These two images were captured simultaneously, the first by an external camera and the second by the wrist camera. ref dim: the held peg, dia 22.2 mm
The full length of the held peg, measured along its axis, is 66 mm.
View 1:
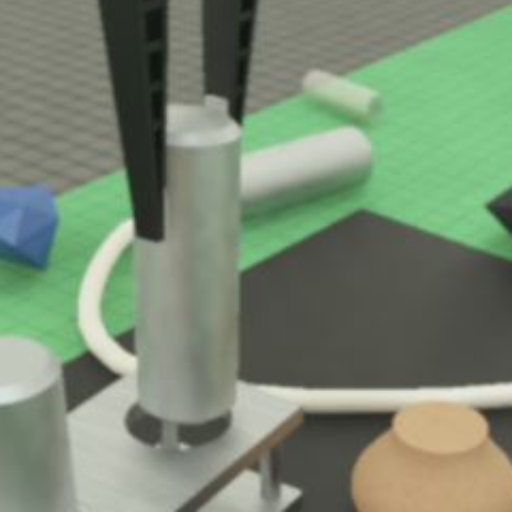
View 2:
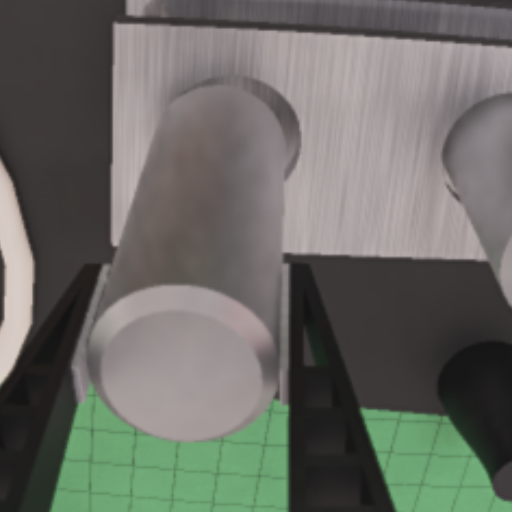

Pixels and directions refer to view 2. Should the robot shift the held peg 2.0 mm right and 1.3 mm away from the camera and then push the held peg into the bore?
Not yet. Tilt the held peg's tail end 4 deg right, pivoting on its tip. Then make that move, and push it straight in.
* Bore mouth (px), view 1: x=178, y=418
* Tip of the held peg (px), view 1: x=187, y=403
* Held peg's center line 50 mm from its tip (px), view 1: x=186, y=193
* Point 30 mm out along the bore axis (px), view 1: x=171, y=301
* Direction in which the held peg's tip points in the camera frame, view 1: [-0.09, 0.85, 0.51]
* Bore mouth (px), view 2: x=231, y=142
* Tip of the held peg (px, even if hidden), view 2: x=219, y=143
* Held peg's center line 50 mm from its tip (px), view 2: x=192, y=303
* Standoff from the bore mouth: 3.2 mm
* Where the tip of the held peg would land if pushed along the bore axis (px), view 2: x=219, y=135
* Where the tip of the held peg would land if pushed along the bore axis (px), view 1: x=188, y=415
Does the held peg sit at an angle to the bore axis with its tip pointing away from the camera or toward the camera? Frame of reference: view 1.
Toward
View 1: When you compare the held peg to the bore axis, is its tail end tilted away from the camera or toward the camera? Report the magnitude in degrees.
Away, 3 deg
